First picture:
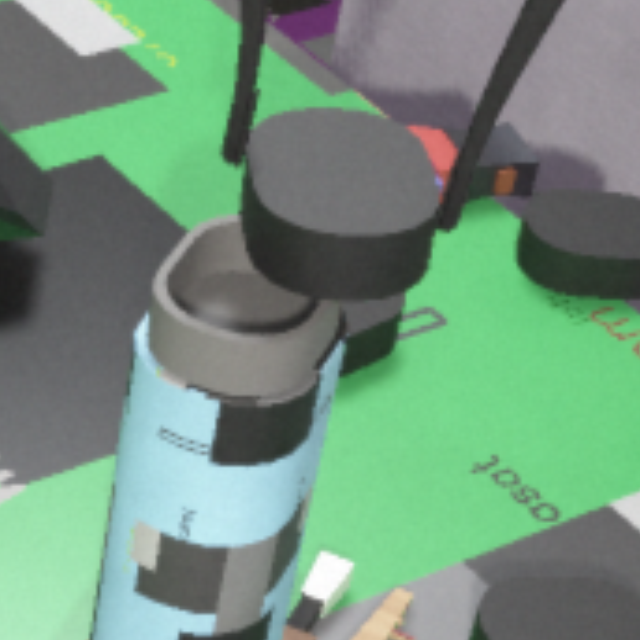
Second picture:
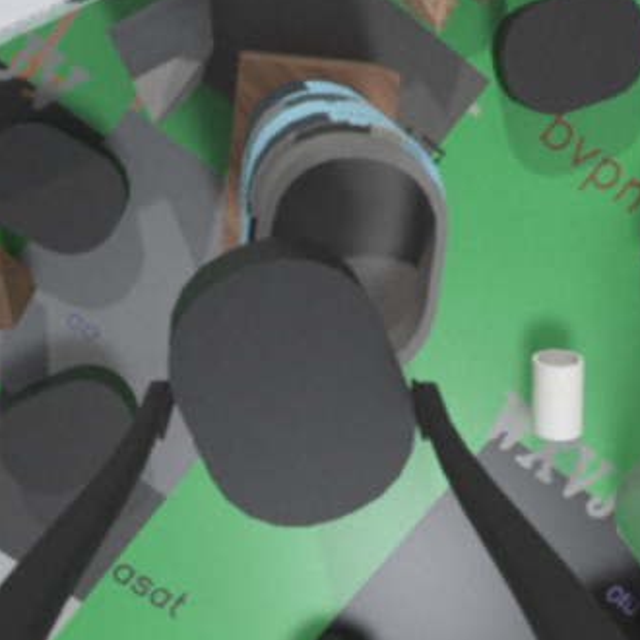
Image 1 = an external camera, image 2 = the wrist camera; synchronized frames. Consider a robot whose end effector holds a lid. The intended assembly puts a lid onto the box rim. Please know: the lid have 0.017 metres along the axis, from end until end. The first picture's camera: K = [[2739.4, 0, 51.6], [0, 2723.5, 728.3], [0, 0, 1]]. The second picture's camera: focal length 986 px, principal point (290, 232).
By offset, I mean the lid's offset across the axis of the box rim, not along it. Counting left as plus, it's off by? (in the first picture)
-16 mm

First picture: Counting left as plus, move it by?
16 mm

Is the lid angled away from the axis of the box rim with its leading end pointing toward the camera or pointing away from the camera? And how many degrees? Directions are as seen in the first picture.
Toward, 1 degree

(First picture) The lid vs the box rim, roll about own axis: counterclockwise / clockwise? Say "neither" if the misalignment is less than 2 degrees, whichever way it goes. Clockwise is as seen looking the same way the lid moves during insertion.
Counterclockwise

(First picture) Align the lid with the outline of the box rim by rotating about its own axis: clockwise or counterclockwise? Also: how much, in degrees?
Clockwise, 28 degrees

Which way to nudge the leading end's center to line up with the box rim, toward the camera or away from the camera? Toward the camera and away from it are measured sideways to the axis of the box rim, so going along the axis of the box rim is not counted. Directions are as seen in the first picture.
Toward

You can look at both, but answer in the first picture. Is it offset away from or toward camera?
Away

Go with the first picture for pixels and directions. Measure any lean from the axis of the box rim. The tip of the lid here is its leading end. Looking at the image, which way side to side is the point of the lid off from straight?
Right

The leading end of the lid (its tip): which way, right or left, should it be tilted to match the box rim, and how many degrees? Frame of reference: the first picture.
Left, 3°

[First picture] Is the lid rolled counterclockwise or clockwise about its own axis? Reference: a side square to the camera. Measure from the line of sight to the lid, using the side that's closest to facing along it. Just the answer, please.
Counterclockwise

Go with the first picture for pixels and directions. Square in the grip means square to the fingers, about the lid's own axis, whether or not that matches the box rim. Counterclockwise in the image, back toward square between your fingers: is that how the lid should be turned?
No

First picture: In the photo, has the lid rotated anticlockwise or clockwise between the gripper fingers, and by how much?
It has rotated 22° anticlockwise between the fingers.
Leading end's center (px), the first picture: (333, 235)
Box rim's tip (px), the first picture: (252, 277)
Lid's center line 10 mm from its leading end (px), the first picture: (338, 196)
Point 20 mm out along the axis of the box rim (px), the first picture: (266, 199)
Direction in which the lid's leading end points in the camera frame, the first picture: [-0.05, 0.73, 0.68]
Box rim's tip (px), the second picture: (350, 266)
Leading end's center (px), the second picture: (285, 364)
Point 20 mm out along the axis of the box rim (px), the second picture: (362, 296)
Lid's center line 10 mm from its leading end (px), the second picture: (290, 383)
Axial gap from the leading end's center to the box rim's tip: 3 mm
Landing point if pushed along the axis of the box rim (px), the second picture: (285, 358)
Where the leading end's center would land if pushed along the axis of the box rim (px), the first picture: (330, 247)
